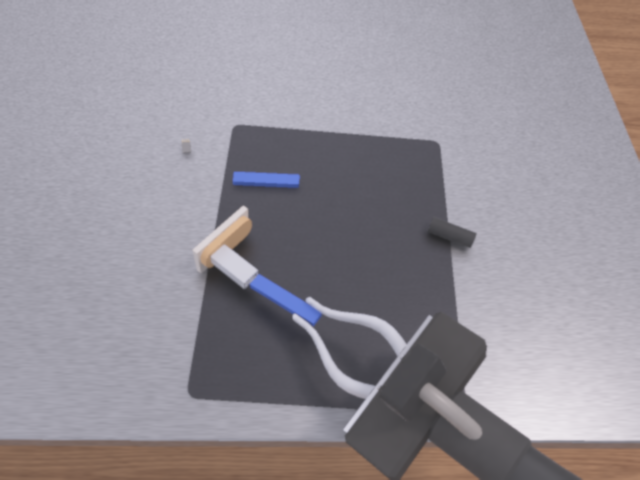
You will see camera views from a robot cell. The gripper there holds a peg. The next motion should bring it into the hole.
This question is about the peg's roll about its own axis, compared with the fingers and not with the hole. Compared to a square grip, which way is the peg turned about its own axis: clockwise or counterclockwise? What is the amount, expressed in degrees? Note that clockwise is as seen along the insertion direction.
Hard to tell from this view: probably between 45.0° clockwise and 12.0° clockwise. I'd look again from closer, or from another side.
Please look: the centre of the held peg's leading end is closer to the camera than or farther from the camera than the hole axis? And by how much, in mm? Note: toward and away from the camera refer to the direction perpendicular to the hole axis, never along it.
Can't tell exactly from this view: somewhere between 5 mm closer and 8 mm farther. I'd look again from closer, or from another side.
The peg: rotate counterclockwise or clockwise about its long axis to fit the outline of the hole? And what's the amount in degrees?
Can't tell exactly from this view: probably between 23.0° clockwise and 10.0° counterclockwise. I'd look again from closer, or from another side.
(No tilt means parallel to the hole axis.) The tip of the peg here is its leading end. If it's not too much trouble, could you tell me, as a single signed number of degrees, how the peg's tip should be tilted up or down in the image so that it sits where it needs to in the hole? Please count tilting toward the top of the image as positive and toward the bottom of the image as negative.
+5.9°
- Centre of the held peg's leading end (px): (254, 280)
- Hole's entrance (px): (251, 279)
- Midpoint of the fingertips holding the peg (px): (301, 308)
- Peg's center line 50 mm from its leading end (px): (292, 304)
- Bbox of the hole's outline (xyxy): [246, 273, 256, 286]
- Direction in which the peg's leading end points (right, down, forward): [-0.82, -0.46, 0.33]
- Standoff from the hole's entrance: 4 mm
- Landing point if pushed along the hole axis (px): (251, 278)
